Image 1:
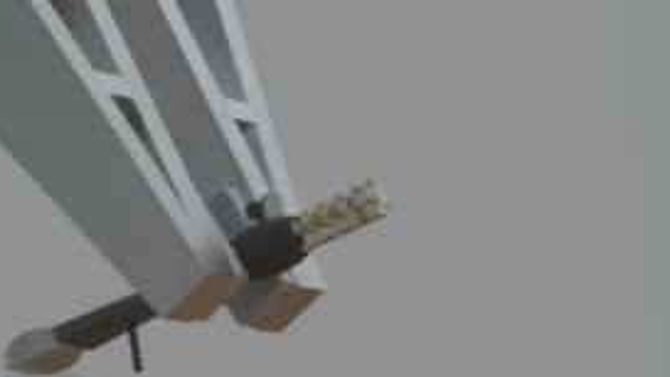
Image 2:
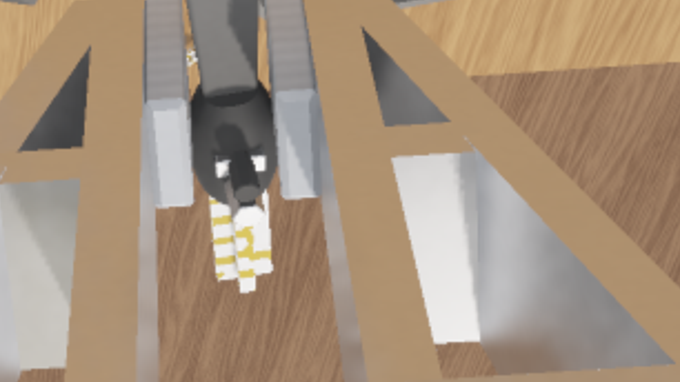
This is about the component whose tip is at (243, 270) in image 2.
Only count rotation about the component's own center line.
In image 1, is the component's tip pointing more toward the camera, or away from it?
toward
